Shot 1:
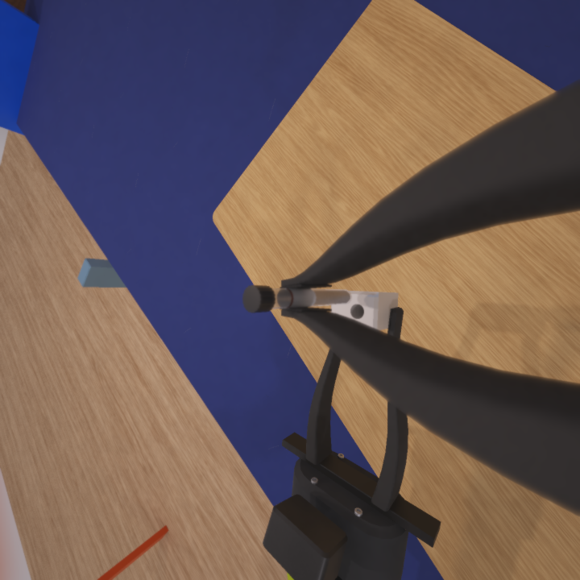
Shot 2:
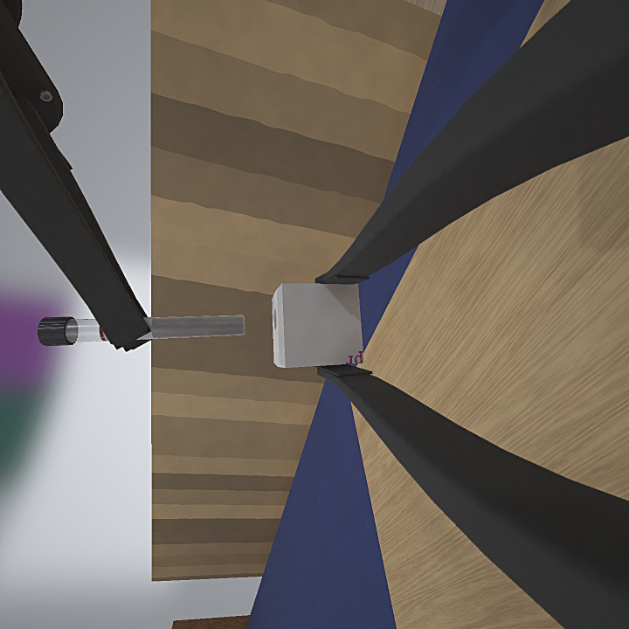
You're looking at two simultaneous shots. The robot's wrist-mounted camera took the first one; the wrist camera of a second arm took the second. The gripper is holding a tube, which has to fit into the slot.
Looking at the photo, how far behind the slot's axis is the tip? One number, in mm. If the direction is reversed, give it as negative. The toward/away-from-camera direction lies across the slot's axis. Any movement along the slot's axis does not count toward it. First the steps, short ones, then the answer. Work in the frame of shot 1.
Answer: Shot 1: tip at (346, 296), slot at (357, 311)
Shot 2: tip at (244, 325), slot at (275, 318)
Let g be the gap along the axis, d the offset away from shot 1's camera, and s the offset downward in shot 1
s ≈ -8.6 mm
In shot 1 it looks 5.2 mm out along the axis: 0.46 g + 0.89 d + 0.05 s = 5.2
In shot 2 it looks 12.5 mm out along the axis: 0.99 g - 0.03 d - 0.11 s = 12.5
Solving: g = 11.7 mm, d = 0.3 mm
Answer: 0.3

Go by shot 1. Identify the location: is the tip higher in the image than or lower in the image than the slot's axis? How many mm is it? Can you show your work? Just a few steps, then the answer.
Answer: Tip at (346, 296), slot at (357, 311)
Gap along the axis ≈ 11.7 mm
Pushed straight in, it lands at (355, 296)
Its miss has a component of 14.6 px toward the top of the picture
Scale that way ≈ 1.7 px/mm
Offset = 14.6 / 1.7 = 8.6 mm
Answer: 8.6 mm higher

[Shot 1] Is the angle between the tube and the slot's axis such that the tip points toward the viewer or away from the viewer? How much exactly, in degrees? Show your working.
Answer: Tip at (346, 296)
50 mm back along its center line: (286, 298)
If it were straight, that would be at (286, 296)
The difference has a component of 0.9 px away from the viewer
At about 1.76 px/mm, that's 0.9 / 1.76 = 0.5 mm
Its rear end leans asin(0.5 / 50) = 1° that way, so its tip points toward the viewer
Answer: 1° toward

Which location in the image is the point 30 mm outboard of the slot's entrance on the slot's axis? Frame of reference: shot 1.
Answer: (329, 313)

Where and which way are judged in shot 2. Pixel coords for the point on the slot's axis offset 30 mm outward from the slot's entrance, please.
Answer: (195, 320)

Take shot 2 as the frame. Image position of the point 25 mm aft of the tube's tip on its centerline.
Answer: (180, 327)

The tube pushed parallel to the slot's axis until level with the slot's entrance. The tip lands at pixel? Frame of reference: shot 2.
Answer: (273, 324)
